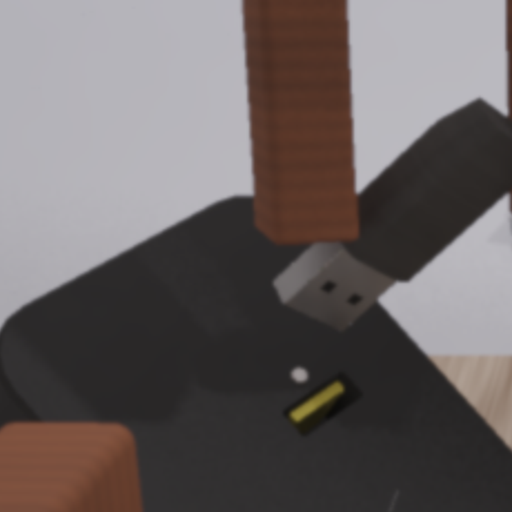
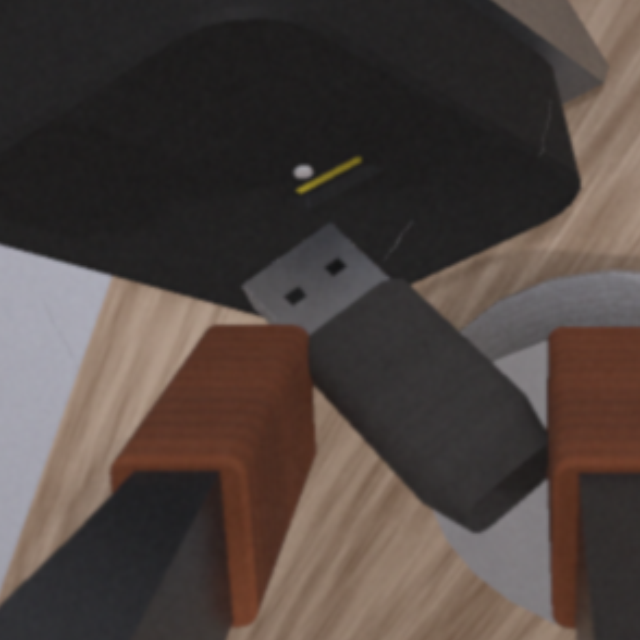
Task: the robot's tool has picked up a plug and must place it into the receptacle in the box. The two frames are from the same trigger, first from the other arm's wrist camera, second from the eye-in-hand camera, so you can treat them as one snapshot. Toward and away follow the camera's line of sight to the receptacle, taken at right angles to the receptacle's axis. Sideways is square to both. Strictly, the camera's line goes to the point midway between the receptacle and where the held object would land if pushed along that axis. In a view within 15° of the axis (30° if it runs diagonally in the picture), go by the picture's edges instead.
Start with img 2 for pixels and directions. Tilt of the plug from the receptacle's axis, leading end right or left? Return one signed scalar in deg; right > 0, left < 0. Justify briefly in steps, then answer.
Leading end at [291, 264]
30 mm back along its center line: [461, 435]
If it were straight, that would be at [330, 530]
The difference has a component of 141.5 px right
At about 10.13 px/mm, that's 141.5 / 10.13 = 14.0 mm
Its back end leans asin(14.0 / 30) = 28° that way, so its leading end points left
Answer: -28
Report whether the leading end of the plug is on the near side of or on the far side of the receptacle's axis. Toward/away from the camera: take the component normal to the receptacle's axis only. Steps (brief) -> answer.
Img 2: leading end at [291, 264], receptacle at [333, 183]
Img 1: leading end at [307, 307], receptacle at [323, 403]
Let g be the gap along the axis, d the offset away from img 2's camera, and s the offset to the right in img 2
s ≈ -6.0 mm
In img 2 it looks 8.1 mm out along the axis: 0.88 g + 0.47 d + 0.01 s = 8.1
In img 1 it looks 9.6 mm out along the axis: 0.55 g - 0.68 d + 0.48 s = 9.6
Solving: g = 13.3 mm, d = -7.6 mm
Answer: Near side
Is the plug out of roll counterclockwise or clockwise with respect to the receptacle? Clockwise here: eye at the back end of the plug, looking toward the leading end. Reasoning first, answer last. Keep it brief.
Across its leading end, its midline runs from [247, 296] to [335, 233]
Matched to the receptacle, that would run from [263, 307] to [321, 219]
So it's rolled about 32° clockwise
Answer: Clockwise
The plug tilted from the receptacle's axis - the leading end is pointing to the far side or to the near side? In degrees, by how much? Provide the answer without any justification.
20° to the far side
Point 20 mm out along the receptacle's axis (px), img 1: [371, 335]
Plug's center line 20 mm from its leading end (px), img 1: [410, 214]
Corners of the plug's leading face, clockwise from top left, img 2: [240, 284], [330, 220], [340, 245], [253, 307]
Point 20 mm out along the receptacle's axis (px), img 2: [358, 336]
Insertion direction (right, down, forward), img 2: [-0.20, -0.91, 0.36]
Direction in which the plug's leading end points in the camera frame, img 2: [-0.65, -0.58, 0.50]
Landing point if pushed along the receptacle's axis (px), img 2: [276, 159]
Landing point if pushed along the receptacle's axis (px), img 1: [278, 353]
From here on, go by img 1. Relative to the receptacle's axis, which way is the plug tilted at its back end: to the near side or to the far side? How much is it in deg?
31° to the far side
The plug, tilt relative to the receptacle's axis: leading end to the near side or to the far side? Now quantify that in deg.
31° to the near side
